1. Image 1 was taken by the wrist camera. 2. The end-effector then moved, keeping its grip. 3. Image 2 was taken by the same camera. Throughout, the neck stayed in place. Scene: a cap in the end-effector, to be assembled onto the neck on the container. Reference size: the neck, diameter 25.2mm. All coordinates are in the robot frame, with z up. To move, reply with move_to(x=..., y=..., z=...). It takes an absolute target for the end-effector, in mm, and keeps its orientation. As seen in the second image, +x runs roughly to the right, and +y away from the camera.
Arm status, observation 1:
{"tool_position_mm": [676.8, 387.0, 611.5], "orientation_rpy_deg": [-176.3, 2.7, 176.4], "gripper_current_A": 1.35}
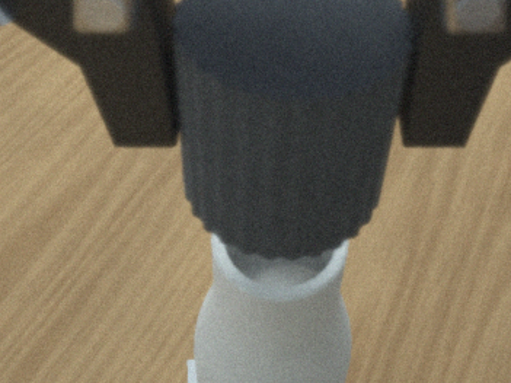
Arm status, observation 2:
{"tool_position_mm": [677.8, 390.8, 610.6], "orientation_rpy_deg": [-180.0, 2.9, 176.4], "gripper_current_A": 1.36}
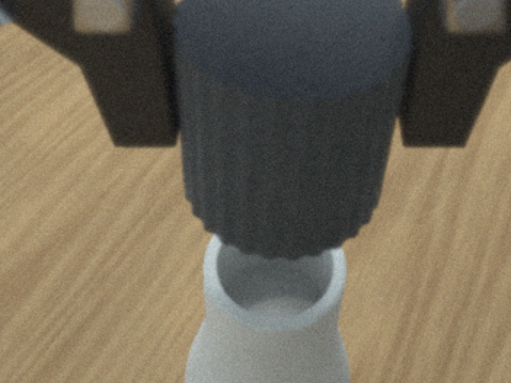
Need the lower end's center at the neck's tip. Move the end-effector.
move_to(x=677.5, y=390.7, z=587.4)

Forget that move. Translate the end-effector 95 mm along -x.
move_to(x=582.8, y=390.8, z=610.6)

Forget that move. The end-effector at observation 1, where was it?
[676.8, 387.0, 611.5]
